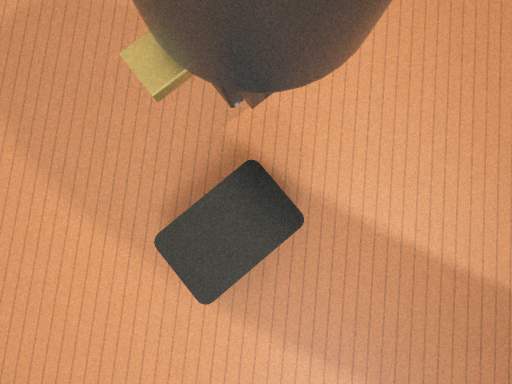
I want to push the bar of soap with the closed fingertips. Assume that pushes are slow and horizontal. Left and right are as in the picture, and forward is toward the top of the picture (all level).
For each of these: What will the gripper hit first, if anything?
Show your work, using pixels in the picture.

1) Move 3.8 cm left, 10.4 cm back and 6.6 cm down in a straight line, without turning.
Path of the gripper's tip: (255, 84) to (208, 249)
Height above the table: 3.1 cm to -3.5 cm
After 4.6 cm, a finger hits the bar of soap at (245, 162).
Answer: The bar of soap
